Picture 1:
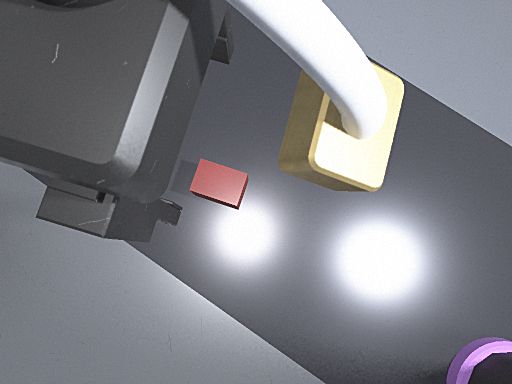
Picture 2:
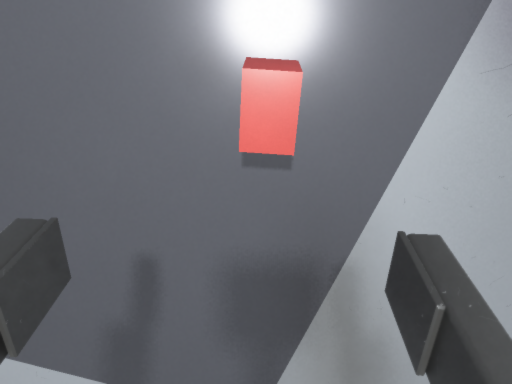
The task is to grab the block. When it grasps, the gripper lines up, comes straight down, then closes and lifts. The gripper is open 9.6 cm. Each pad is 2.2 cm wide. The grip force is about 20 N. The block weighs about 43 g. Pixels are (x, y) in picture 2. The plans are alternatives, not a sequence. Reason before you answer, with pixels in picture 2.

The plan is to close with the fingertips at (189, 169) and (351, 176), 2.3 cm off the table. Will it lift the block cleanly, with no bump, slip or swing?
Way in: clear.
Between the pads: nothing. They close 0.6 cm to the side of it.
Answer: No.

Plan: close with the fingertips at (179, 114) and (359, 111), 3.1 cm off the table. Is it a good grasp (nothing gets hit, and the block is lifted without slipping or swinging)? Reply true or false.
Way in: clear.
The fingers overlap it by 0.6 cm from their tips.
Width at the pads: 3.1 cm
Once gripped, the pads press on it head-on.
Weight: about 43 g
Center of mass: (269, 104), 0.1 cm horizontally from the middle of where it's gripped
The pads can hold that.
Answer: true
